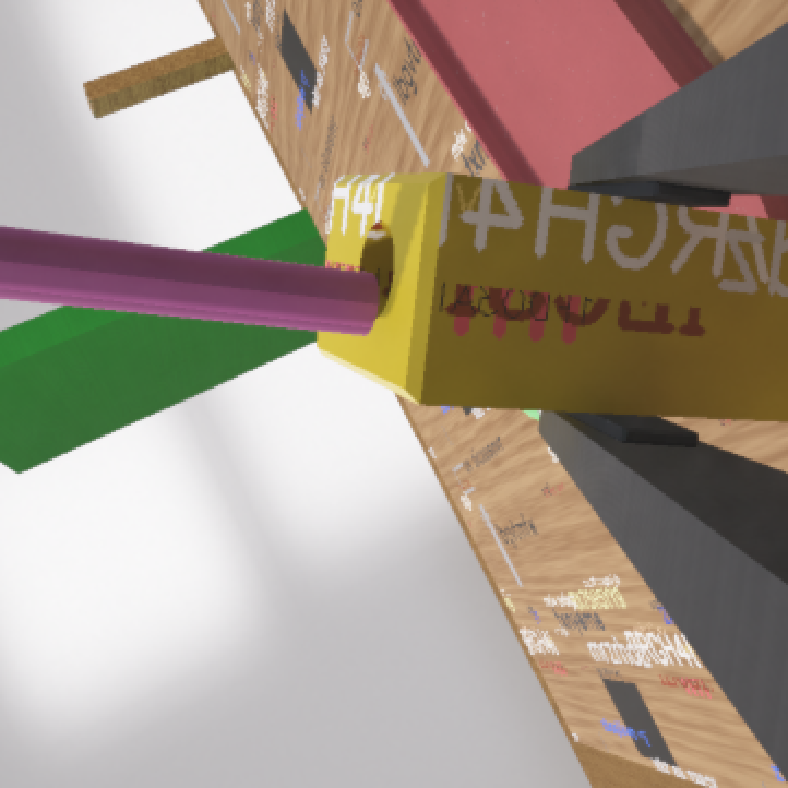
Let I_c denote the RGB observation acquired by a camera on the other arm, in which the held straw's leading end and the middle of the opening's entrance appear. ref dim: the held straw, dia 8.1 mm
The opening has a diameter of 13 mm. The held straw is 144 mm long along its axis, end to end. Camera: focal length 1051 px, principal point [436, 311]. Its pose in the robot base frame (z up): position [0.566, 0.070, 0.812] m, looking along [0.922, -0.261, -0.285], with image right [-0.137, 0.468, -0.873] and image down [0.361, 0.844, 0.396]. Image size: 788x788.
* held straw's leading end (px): [367, 304]
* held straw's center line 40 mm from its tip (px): [33, 266]
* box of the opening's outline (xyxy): [358, 221, 394, 320]
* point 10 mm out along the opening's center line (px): [301, 263]
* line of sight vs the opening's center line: 70°
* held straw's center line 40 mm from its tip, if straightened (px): [32, 275]
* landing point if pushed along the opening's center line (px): [380, 305]

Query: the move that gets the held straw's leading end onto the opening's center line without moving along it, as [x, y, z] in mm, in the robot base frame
[0.7, -4.8, -1.9]

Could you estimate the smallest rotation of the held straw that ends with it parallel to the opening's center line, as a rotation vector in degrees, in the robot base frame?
[-1, 1, 0]

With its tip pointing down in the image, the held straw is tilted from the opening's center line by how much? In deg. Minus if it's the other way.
1

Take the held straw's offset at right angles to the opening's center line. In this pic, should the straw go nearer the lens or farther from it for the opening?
Farther

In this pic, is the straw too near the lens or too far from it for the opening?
Too near

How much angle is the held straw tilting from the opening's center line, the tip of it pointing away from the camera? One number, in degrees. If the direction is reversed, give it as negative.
0

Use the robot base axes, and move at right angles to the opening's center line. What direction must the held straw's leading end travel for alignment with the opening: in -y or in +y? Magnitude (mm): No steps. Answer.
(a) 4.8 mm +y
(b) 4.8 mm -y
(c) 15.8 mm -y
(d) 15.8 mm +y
b
